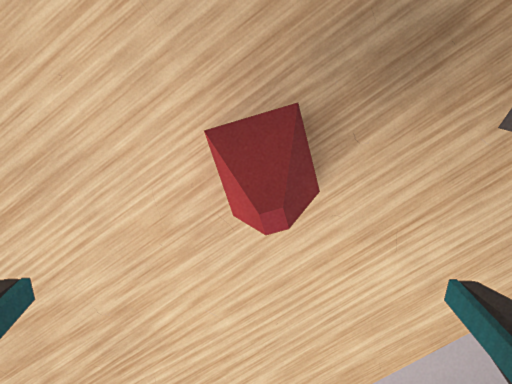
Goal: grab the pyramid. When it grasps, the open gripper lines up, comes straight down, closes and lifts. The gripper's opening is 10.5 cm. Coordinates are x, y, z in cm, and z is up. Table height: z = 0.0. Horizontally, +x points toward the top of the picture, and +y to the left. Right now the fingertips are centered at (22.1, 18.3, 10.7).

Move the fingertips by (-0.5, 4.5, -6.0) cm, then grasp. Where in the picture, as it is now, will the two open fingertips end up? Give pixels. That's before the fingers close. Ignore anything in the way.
(7, 213) and (263, 215)

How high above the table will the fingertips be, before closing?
4.7 cm

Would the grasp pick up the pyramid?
No.
